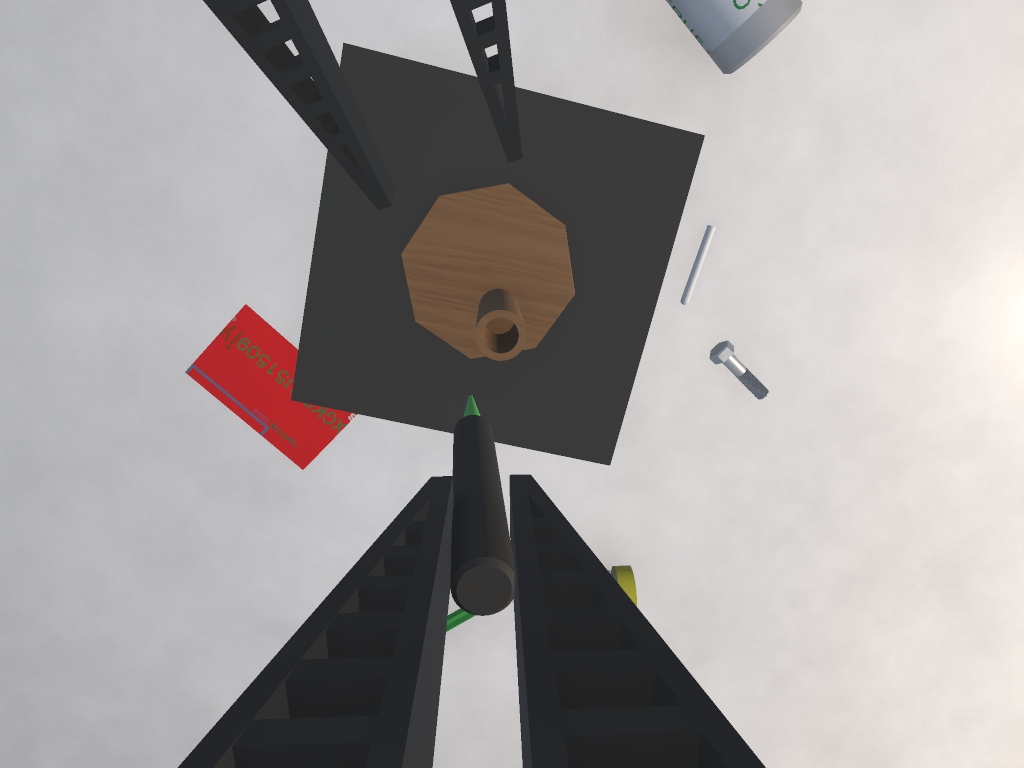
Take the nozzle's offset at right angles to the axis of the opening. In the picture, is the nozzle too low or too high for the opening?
It's too low in the picture.
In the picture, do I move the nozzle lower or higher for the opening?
Move it higher in the picture.
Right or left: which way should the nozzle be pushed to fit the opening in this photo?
It should be pushed to the right.
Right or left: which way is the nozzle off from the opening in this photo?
It's off to the left.
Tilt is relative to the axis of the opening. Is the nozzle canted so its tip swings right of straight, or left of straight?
Left
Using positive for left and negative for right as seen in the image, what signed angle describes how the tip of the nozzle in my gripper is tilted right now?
3°
